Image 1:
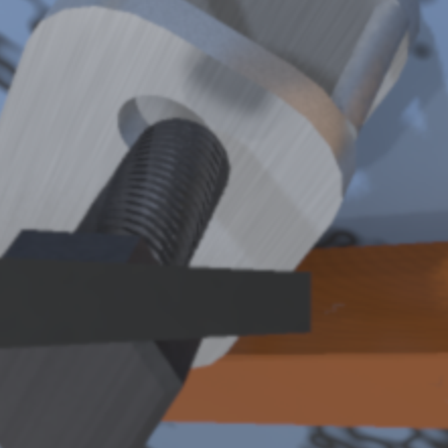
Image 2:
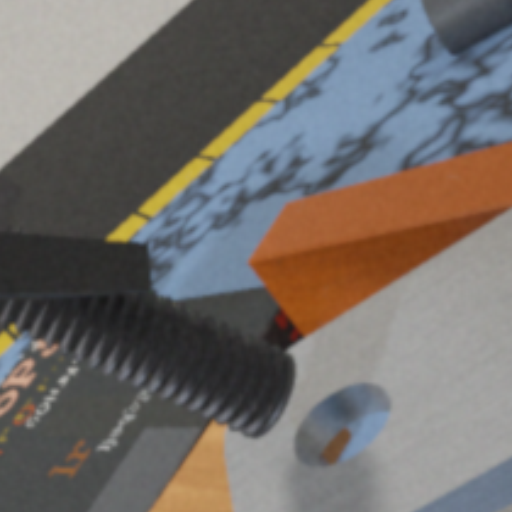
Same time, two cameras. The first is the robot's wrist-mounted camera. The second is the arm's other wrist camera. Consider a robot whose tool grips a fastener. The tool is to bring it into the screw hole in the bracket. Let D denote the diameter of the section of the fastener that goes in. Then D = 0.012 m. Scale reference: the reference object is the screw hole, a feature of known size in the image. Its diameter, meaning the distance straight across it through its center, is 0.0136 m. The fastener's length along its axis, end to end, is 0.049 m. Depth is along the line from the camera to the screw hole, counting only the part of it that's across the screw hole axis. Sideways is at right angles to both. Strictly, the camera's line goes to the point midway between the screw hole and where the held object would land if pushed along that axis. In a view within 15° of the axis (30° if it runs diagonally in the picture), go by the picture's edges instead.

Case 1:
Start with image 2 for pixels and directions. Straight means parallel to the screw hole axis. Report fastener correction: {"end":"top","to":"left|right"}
{"end":"top","to":"right"}

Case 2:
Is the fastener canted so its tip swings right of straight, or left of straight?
Right

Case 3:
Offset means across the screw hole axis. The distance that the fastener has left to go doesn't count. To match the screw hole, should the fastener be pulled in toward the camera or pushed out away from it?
Pulled in

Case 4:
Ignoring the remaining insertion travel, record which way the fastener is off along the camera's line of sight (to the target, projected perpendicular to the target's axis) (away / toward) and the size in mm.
Away, 3.9 mm

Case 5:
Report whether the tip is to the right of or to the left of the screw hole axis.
left

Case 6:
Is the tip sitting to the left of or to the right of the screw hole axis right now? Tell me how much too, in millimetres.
left, 4.5 mm

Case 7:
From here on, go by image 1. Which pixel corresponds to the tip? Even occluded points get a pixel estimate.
(181, 163)

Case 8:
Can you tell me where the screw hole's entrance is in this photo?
(167, 138)

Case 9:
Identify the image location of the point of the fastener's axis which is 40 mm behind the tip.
(85, 331)

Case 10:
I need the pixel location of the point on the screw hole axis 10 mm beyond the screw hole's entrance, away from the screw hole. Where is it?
(134, 194)

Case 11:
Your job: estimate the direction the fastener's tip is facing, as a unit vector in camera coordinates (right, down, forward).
[0.16, -0.48, 0.86]

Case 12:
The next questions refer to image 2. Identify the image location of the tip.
(272, 396)

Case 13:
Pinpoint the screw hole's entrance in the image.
(341, 423)

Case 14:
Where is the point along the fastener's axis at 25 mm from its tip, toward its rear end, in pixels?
(90, 313)

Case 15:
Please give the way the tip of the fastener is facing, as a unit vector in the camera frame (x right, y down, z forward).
[0.89, 0.41, 0.21]

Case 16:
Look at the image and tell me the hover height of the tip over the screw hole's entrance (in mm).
6.6 mm

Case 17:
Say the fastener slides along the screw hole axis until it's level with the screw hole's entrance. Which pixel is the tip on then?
(301, 432)

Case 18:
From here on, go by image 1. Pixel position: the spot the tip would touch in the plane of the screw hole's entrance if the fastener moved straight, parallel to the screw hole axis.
(202, 126)

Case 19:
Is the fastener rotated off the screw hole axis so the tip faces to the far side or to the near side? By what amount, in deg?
far side, 25.5 degrees

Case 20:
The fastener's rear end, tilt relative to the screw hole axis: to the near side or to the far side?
near side
